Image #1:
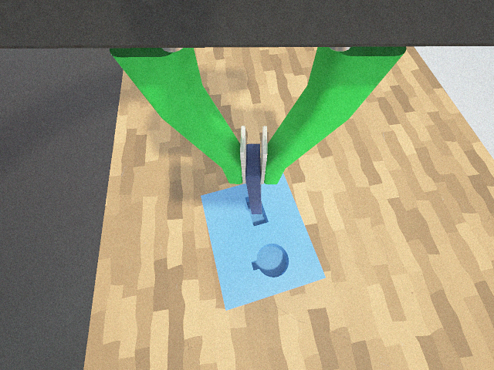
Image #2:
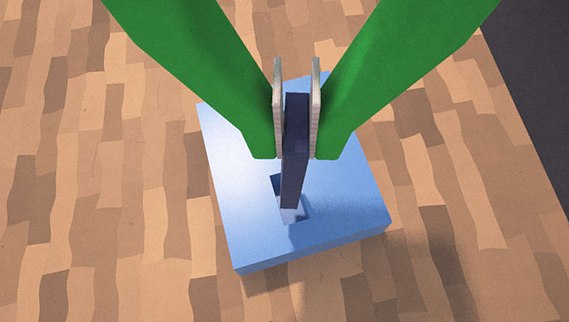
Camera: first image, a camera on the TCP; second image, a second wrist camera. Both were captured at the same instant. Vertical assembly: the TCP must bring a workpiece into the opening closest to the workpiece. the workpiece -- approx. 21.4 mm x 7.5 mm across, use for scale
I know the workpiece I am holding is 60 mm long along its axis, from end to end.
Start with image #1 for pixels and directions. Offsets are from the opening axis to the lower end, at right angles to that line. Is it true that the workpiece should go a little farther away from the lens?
No
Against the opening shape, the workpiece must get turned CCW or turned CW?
CCW
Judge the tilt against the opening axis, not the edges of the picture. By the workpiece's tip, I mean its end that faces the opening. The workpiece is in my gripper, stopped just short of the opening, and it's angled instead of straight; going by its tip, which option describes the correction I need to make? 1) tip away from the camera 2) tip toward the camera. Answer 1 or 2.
1
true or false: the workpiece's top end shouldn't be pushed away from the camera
true
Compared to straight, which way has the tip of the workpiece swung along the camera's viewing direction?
Toward the camera
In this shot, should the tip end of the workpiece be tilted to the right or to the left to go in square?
It should be tilted to the left.
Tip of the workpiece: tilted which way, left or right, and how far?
3.1° to the right
